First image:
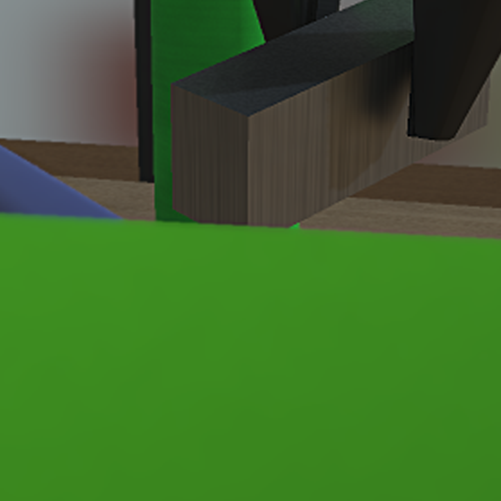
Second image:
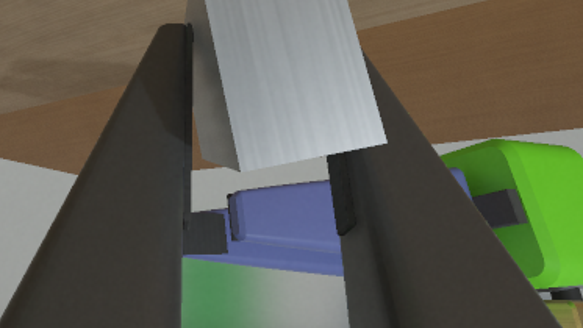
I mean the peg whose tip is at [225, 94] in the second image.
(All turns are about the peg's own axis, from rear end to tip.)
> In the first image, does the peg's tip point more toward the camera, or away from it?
Toward

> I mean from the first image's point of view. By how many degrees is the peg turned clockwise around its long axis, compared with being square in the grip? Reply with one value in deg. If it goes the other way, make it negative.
13

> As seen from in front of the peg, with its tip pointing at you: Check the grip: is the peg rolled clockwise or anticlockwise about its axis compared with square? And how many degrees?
Clockwise, 13 degrees
